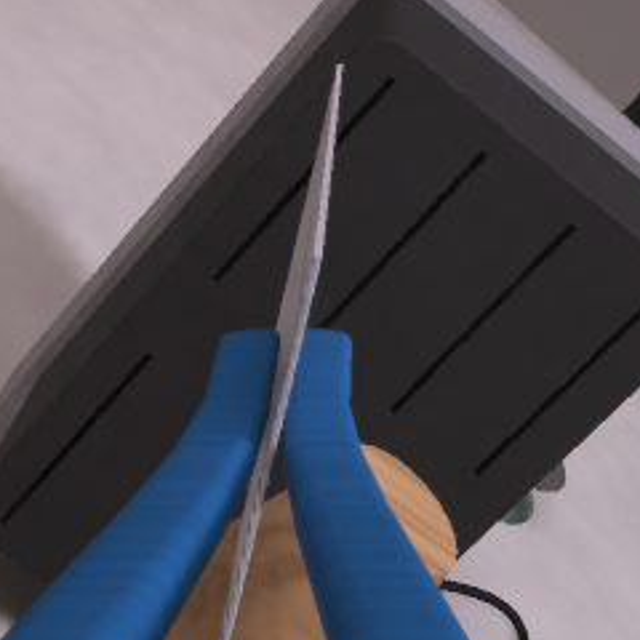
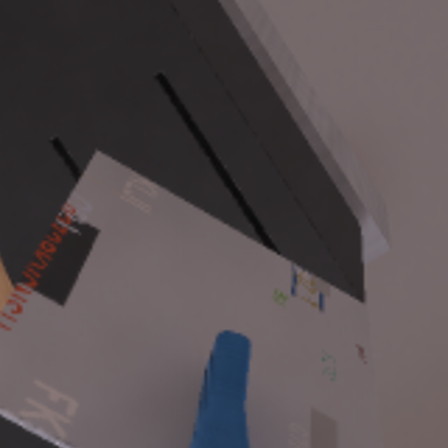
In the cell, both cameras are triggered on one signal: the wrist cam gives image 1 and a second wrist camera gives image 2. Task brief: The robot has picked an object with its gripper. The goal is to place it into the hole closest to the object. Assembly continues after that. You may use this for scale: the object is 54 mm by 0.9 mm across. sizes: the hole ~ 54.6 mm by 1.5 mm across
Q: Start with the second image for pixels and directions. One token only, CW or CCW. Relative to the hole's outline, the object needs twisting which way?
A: CW
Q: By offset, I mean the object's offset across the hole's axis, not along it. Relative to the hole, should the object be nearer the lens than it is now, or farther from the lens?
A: Nearer
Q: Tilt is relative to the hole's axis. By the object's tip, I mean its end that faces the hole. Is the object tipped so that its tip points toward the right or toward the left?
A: Its tip points toward the left.
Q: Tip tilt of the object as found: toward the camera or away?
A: As found, the tip is tilted 2° toward the camera.
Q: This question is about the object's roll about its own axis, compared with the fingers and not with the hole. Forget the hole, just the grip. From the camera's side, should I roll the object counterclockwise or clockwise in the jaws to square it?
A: counterclockwise
